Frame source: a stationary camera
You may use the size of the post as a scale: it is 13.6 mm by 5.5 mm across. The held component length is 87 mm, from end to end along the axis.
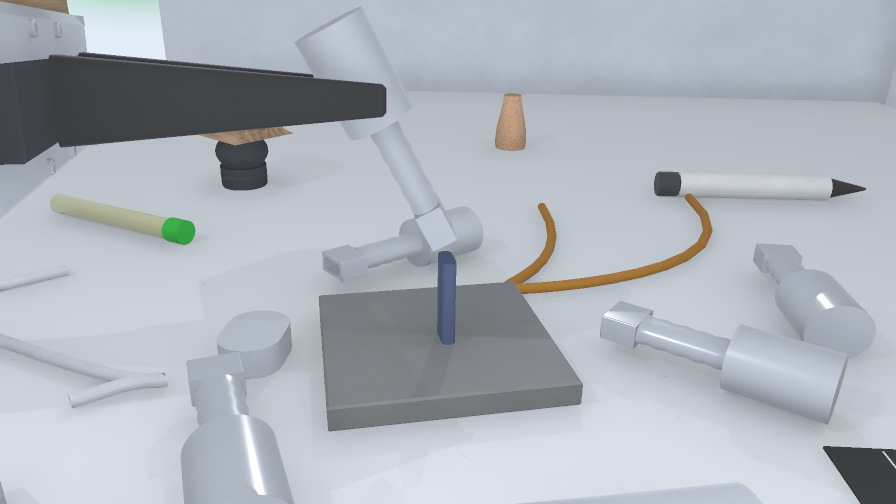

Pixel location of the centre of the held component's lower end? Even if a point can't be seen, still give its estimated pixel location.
[443, 237]

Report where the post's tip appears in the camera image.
[447, 257]

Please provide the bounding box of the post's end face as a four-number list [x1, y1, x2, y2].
[438, 251, 456, 264]

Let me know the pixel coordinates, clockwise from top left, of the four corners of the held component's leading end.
[429, 234], [452, 223], [458, 240], [433, 252]

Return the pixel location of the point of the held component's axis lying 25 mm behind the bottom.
[413, 181]

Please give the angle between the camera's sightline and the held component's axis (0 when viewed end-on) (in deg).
68

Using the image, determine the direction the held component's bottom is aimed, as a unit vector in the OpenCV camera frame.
[0.44, 0.81, 0.39]

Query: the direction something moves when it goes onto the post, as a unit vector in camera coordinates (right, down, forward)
[-0.02, 0.92, 0.38]

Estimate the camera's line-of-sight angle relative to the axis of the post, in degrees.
67

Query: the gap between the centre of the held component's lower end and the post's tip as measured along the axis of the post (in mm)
8.4

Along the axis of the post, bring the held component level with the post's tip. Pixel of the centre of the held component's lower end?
[442, 257]

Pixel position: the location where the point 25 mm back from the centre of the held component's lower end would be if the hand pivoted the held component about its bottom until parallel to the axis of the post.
[444, 174]

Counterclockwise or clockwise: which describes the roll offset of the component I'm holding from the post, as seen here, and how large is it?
Clockwise, 5°.

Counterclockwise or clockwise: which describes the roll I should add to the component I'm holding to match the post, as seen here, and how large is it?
Counterclockwise, 5°.

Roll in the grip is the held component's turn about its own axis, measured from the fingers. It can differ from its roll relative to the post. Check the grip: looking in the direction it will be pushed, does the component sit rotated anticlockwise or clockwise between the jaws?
It sits rotated clockwise between the jaws.

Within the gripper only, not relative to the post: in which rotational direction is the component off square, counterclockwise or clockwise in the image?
Clockwise

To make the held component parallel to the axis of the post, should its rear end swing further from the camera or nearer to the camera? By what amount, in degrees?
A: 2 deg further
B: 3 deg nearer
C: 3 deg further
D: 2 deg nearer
C

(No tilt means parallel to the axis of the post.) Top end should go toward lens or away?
away

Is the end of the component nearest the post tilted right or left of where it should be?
right

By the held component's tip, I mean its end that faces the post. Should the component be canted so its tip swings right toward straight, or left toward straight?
Left

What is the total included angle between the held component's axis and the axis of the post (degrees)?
27
